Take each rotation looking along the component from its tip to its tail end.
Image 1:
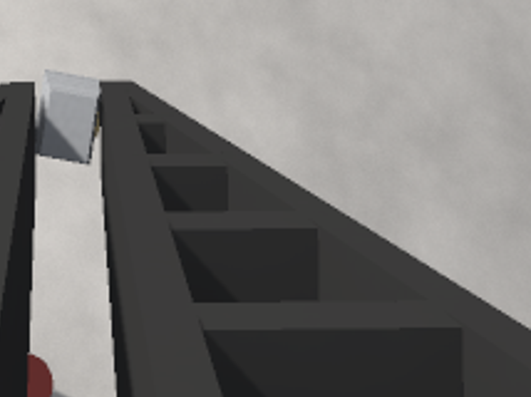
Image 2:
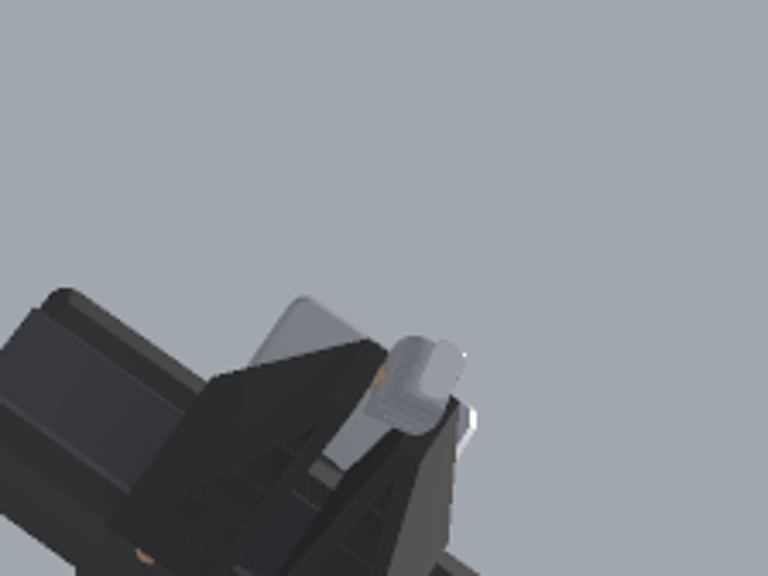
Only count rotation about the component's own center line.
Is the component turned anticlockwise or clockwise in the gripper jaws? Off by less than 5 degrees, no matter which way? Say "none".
anticlockwise
